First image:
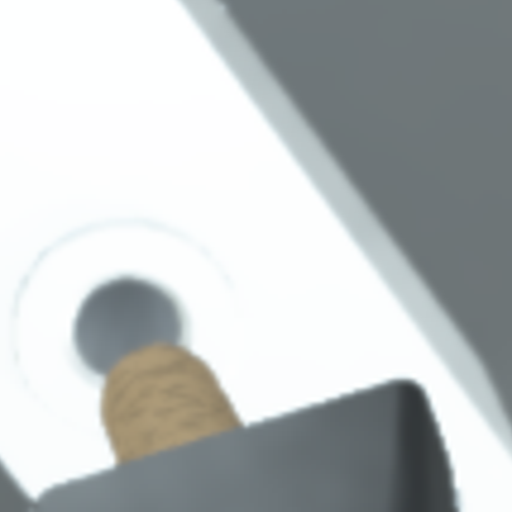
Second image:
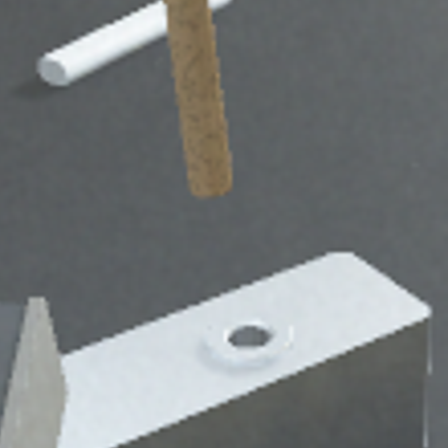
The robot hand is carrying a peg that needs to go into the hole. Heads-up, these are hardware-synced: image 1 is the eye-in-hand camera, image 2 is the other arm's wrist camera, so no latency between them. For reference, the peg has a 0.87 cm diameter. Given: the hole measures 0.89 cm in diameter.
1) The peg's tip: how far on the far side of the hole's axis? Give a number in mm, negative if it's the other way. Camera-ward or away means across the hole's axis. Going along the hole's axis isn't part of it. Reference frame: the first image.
-6
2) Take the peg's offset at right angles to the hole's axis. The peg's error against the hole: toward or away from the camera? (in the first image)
Toward
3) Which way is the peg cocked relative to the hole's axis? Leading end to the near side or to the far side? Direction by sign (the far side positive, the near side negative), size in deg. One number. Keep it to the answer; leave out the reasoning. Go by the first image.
4
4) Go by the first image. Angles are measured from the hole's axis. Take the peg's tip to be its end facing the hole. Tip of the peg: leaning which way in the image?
Left
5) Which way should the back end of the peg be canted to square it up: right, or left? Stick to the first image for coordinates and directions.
It should be canted left.
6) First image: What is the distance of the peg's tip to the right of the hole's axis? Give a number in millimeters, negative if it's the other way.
2
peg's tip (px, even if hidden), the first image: [160, 403]
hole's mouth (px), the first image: [127, 333]
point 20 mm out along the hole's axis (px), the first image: [136, 418]
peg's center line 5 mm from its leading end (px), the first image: [169, 422]
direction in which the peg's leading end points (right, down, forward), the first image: [-0.17, -0.21, 0.96]
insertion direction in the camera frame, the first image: [-0.09, -0.28, 0.96]
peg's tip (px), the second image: [211, 189]
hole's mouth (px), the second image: [249, 333]
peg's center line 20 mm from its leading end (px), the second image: [199, 96]
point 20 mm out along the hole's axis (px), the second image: [245, 251]
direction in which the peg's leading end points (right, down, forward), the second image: [0.12, 0.88, 0.46]
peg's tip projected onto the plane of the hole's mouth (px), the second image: [220, 331]
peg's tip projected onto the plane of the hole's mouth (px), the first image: [141, 261]
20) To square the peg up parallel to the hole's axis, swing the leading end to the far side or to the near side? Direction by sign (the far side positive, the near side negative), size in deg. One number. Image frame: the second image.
5
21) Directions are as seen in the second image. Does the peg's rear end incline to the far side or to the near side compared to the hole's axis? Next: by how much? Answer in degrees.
5° to the far side
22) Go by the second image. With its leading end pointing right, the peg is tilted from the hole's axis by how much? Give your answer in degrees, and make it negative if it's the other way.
4
